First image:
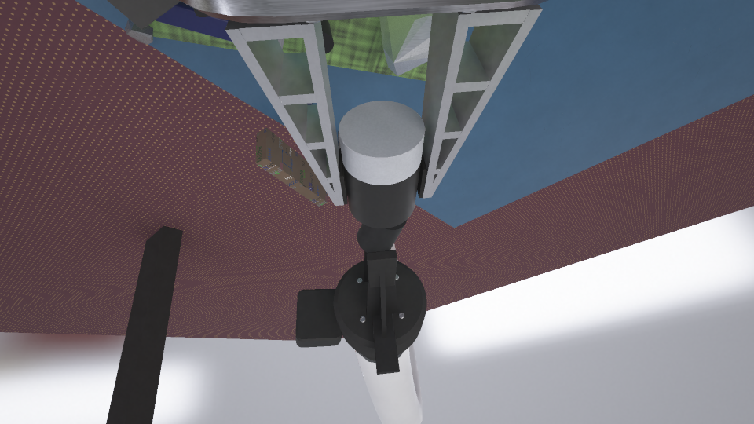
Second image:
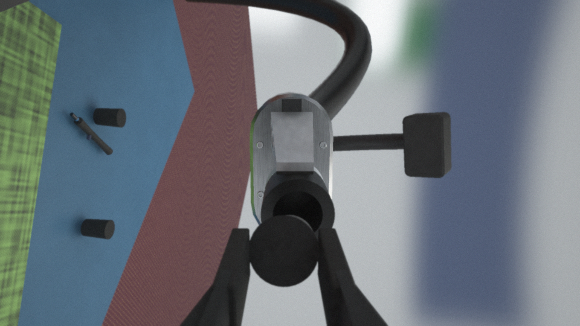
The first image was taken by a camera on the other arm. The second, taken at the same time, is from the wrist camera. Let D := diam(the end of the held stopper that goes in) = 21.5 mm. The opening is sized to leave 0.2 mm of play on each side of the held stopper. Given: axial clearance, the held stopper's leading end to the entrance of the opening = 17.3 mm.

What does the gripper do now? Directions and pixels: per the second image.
Tilt the held stopper's tail end 3° right and 16° to the far side, pivoting on its leading end. Shift the held stopper 4.3 mm right and 4.4 mm to the near side. Then slide it straight in.
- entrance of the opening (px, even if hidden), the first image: (381, 200)
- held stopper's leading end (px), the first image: (389, 213)
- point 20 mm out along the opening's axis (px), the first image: (381, 223)
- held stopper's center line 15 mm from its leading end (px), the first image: (381, 227)
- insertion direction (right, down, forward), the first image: [-0.02, -0.59, -0.81]
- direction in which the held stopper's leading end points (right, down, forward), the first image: [0.26, -0.53, -0.81]
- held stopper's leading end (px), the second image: (289, 240)
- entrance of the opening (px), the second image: (297, 215)
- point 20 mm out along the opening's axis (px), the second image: (299, 231)
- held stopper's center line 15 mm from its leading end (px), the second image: (286, 245)
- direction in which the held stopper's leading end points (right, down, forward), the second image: [0.07, 0.08, 0.99]
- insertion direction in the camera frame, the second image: [0.00, -0.19, 0.98]
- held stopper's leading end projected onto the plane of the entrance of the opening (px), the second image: (288, 225)
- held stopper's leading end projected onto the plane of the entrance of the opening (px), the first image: (390, 193)
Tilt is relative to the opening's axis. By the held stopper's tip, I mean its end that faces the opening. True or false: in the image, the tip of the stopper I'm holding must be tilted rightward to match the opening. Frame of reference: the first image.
False
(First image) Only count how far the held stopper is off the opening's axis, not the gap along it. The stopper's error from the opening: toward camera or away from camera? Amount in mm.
Away from camera, 4.5 mm.
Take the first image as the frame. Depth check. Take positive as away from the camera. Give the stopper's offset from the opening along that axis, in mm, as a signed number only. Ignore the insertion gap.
+4.5
